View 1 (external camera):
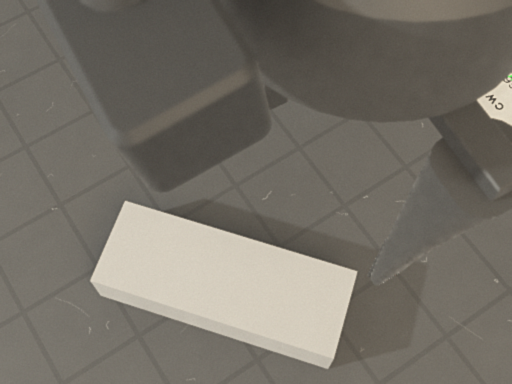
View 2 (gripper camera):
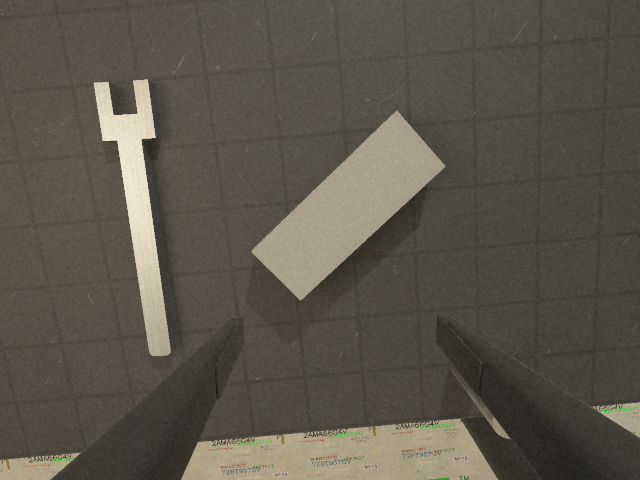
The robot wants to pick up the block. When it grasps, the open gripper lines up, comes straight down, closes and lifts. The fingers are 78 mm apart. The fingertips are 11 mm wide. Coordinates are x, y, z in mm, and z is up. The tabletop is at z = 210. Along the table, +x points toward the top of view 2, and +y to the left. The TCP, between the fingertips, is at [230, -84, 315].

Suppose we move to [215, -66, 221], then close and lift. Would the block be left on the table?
Yes.

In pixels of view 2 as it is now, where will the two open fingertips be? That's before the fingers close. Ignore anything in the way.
[244, 292] and [359, 291]

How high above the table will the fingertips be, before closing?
11 mm

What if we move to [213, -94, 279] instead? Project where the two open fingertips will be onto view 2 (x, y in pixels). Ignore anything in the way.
[277, 331] and [428, 330]

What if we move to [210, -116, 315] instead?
[321, 376] and [508, 374]
